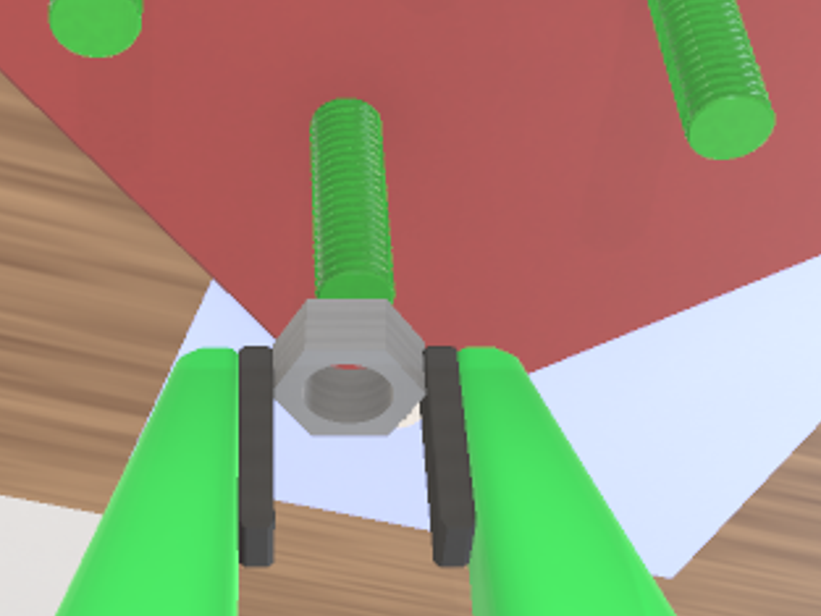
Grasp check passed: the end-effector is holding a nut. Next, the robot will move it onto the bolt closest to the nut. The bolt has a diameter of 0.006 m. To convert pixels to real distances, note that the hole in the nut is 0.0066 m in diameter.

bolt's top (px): (355, 298)
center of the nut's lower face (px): (348, 340)
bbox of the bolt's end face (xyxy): [316, 272, 394, 324]
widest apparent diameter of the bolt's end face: 78 px
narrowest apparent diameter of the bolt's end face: 52 px
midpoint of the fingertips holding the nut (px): (346, 366)
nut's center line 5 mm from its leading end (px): (347, 393)
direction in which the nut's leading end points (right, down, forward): [0.06, -0.72, 0.69]
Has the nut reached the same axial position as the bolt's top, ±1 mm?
no
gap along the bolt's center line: 4 mm
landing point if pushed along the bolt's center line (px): (347, 304)
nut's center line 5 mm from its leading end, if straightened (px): (351, 393)
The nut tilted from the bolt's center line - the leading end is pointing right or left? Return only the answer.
right
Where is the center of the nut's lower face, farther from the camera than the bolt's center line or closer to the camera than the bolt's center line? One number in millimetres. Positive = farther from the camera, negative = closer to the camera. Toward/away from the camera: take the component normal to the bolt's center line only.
1
